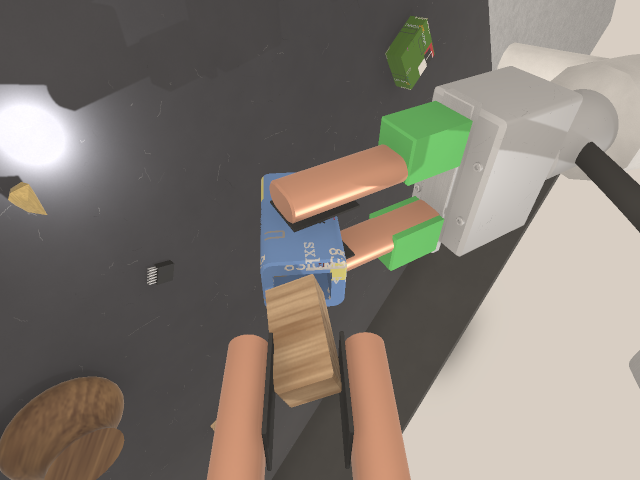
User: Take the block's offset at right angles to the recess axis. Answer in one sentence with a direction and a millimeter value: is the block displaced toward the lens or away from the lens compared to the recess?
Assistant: It is displaced 6 mm toward the lens.
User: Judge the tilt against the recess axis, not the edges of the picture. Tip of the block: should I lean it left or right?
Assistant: Right.
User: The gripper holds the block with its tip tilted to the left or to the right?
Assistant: The tip is tilted to the left.
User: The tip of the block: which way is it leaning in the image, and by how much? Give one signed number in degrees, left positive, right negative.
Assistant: 3.8°
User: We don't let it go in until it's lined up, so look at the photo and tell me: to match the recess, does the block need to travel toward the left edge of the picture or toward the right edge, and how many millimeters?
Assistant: Toward the right edge, 3 mm
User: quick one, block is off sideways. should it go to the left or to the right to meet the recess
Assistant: to the right
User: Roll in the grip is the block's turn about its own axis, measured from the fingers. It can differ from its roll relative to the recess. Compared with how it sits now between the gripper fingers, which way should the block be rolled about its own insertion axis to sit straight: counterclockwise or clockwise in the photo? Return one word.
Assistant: clockwise
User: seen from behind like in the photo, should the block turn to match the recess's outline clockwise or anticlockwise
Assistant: clockwise
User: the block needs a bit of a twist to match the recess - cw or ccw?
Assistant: cw
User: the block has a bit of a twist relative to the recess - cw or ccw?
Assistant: ccw
